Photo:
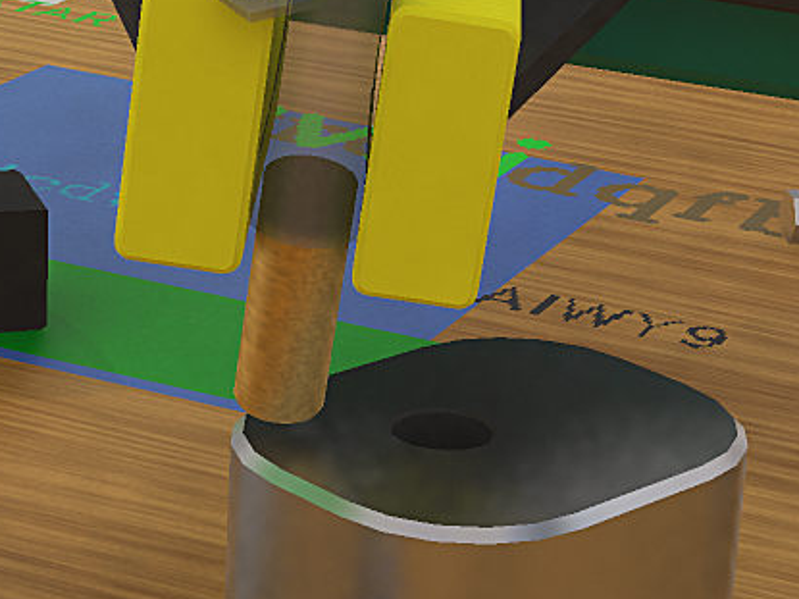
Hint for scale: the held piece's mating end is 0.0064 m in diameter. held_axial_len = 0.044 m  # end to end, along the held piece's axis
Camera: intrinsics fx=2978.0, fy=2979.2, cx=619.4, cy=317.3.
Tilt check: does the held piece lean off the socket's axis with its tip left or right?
left

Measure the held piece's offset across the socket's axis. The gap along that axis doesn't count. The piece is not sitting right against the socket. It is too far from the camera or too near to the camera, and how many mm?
Too near to the camera, by 1.6 mm.

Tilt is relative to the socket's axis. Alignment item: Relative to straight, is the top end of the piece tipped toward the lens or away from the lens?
The top end is tipped 11° toward the lens.
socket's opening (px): (443, 428)
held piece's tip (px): (278, 399)
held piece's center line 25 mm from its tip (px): (324, 85)
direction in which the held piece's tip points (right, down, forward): [-0.18, 0.84, 0.51]
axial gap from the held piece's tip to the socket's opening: 2.3 mm
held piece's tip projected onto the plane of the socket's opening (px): (277, 428)
